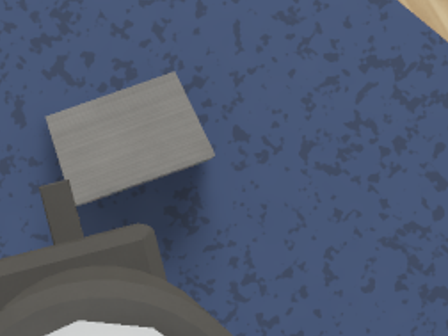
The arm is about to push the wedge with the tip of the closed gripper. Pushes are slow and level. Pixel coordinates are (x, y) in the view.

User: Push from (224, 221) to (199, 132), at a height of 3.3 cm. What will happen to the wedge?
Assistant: It slides, and turns counterclockwise by about 30° (seen from above).

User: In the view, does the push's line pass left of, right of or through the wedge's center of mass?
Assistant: Right of it

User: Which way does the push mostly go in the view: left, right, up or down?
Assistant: up
